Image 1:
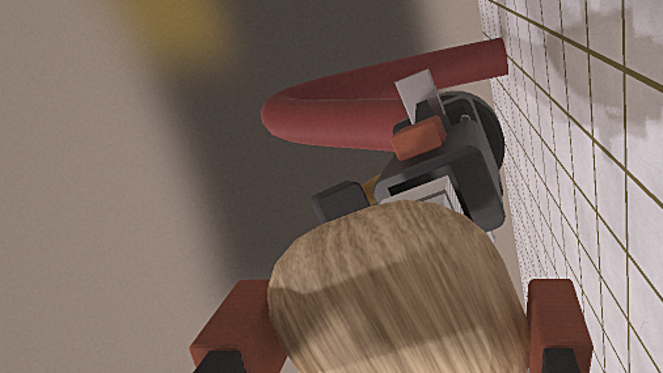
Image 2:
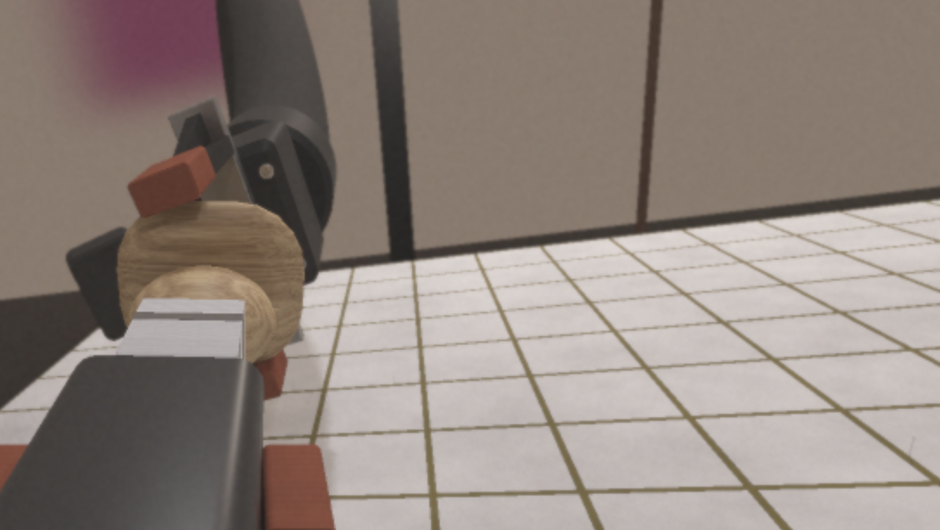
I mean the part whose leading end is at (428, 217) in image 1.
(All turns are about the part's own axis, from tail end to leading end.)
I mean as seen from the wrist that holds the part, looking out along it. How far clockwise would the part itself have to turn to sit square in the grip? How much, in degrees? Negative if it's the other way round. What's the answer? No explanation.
+21
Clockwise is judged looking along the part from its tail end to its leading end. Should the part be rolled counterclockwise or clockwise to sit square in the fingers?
clockwise
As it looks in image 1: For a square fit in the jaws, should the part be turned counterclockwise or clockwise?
clockwise
